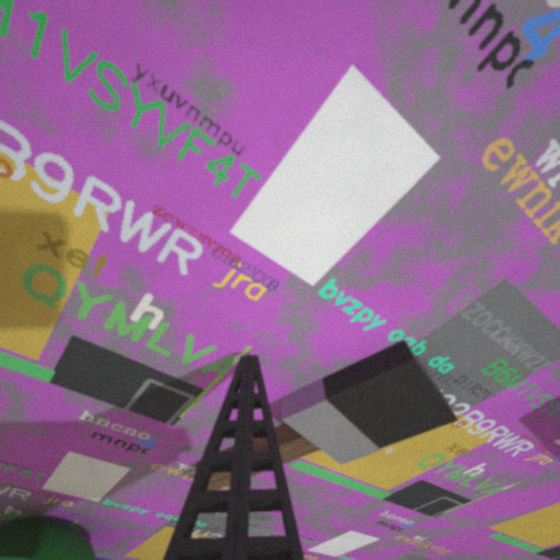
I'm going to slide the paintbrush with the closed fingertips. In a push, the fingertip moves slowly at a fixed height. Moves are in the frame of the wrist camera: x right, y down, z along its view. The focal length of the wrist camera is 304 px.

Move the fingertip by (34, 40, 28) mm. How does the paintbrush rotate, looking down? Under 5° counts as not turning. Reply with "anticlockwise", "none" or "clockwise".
none

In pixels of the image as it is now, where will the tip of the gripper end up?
(316, 419)

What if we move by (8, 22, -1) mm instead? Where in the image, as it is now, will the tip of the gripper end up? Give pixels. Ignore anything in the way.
(267, 408)

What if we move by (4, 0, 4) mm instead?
(259, 357)
